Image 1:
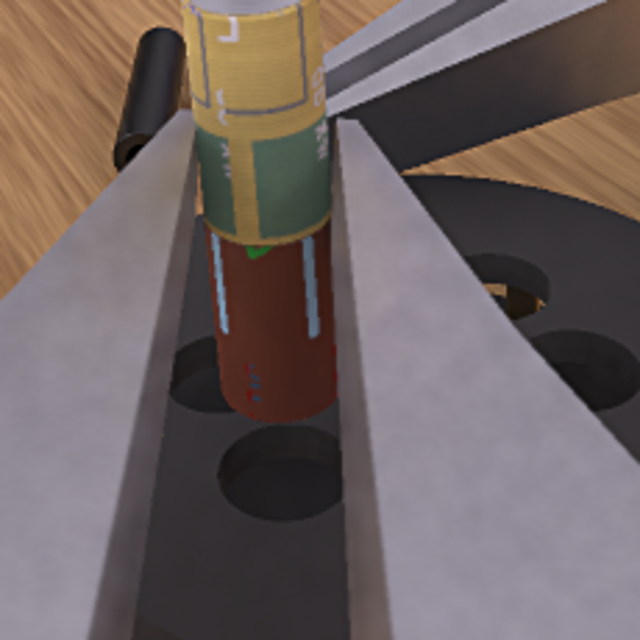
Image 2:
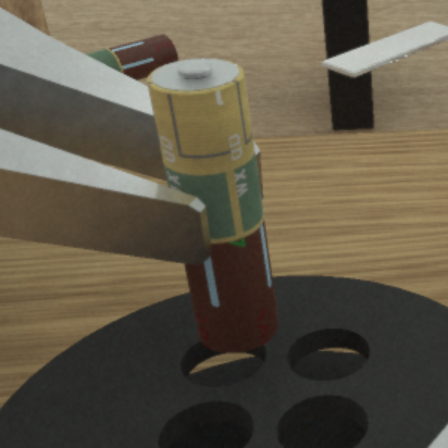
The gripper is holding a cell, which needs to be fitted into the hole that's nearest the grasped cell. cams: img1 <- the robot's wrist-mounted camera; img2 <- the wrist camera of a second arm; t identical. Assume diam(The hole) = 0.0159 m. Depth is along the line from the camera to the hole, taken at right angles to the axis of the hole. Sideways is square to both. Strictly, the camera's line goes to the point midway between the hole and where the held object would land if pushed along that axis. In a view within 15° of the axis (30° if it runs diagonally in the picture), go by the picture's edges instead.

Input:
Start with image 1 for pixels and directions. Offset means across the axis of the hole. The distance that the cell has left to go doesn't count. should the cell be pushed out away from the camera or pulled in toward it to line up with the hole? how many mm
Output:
pulled in toward the camera, 4.7 mm
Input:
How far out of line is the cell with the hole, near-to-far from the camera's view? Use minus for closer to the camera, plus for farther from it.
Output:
+4.7 mm
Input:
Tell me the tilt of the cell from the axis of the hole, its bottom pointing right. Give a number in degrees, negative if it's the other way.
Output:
0
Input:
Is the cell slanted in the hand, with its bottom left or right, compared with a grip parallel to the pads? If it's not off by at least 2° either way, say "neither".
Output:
Right
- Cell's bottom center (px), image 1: [282, 383]
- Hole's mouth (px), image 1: [285, 470]
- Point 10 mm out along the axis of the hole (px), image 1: [279, 399]
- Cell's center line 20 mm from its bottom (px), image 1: [270, 236]
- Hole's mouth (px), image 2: [224, 358]
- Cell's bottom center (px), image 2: [239, 329]
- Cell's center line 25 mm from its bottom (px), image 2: [219, 213]
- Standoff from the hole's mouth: 8.4 mm
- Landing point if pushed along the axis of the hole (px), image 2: [245, 364]
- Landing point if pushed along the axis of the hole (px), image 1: [287, 441]
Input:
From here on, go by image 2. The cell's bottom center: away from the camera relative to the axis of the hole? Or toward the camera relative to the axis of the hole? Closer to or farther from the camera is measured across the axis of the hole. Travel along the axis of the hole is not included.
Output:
Toward
